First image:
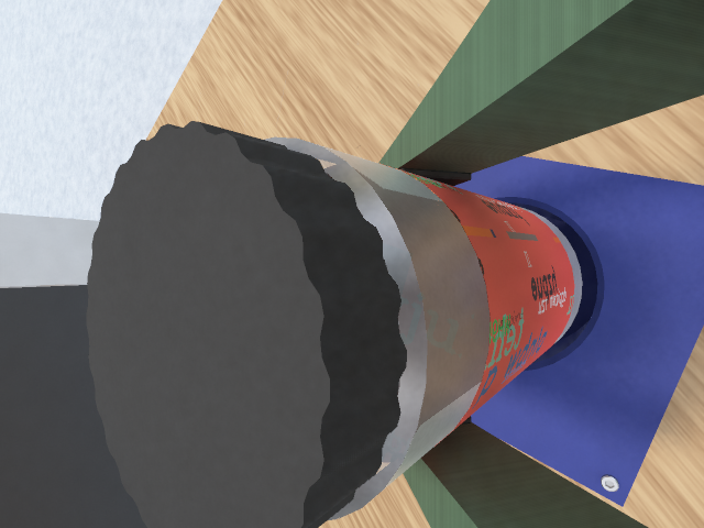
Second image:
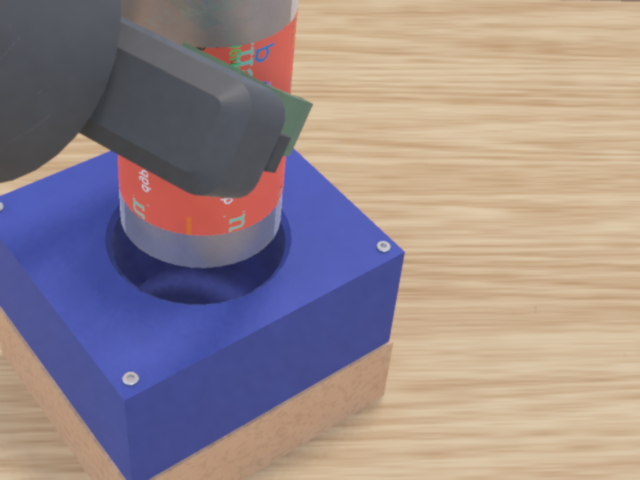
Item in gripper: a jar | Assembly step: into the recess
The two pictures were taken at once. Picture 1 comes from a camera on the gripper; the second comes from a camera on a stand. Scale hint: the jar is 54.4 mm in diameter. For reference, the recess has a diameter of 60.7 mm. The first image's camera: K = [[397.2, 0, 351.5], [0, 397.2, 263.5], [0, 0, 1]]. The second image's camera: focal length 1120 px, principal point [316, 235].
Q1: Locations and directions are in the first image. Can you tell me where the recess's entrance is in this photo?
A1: [501, 283]
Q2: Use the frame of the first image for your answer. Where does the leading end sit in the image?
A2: [495, 282]
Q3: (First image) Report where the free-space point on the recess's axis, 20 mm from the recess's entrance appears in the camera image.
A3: [486, 286]
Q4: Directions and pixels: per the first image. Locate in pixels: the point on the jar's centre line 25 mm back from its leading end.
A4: [468, 287]
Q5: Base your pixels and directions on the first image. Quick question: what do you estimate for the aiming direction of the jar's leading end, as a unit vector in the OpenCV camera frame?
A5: [0.62, -0.03, 0.79]
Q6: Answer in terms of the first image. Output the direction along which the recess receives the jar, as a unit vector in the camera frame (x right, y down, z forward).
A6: [0.56, 0.00, 0.83]
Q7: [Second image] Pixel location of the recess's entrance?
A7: [199, 235]
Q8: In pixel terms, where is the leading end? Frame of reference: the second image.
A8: [201, 217]
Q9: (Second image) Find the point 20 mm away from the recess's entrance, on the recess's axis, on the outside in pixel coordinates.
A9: [198, 193]
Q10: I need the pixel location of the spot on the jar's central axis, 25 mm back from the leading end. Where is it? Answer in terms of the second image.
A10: [202, 159]
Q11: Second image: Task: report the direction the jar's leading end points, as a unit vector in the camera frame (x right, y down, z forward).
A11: [-0.08, 0.75, 0.66]
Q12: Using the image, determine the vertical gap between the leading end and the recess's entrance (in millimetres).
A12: 9.2 mm
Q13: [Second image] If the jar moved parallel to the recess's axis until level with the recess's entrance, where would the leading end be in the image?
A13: [201, 236]
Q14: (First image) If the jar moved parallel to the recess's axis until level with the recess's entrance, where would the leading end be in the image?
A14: [501, 281]
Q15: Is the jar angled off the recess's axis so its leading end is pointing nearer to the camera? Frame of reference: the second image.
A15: Yes
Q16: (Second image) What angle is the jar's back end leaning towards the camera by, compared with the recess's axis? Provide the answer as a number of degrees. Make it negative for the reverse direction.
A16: -4
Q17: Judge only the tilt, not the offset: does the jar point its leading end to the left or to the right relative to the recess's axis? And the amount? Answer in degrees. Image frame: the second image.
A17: Left, 1°
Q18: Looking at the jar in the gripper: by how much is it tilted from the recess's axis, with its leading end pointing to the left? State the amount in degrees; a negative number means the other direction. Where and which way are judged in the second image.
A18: 1
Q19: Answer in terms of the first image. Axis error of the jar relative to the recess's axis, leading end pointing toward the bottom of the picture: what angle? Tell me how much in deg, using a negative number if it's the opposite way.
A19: -1
